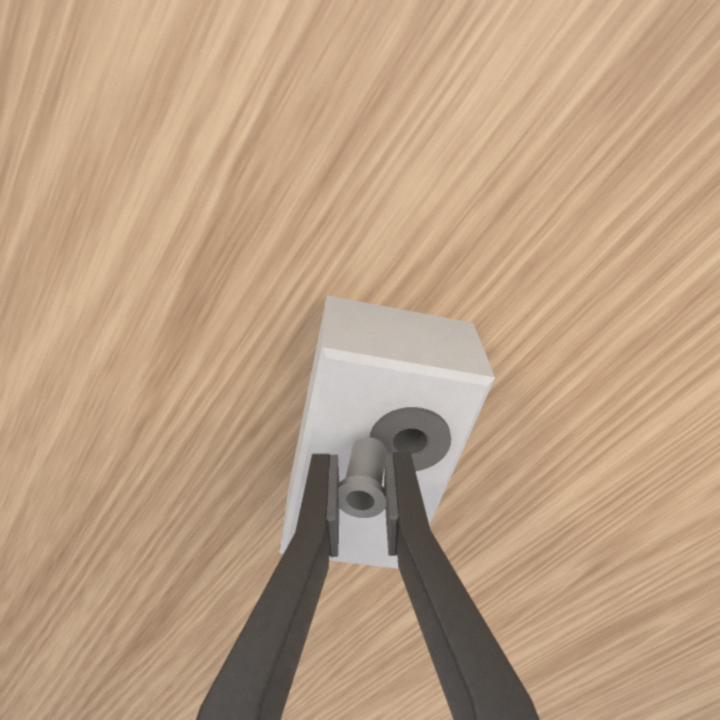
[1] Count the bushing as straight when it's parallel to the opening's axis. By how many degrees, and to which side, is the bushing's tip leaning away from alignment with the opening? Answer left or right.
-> 9 degrees, right

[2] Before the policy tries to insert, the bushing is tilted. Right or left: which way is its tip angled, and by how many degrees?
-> Right, 9 degrees

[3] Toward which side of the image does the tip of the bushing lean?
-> Right

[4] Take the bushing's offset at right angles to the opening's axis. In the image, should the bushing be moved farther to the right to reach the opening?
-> Yes
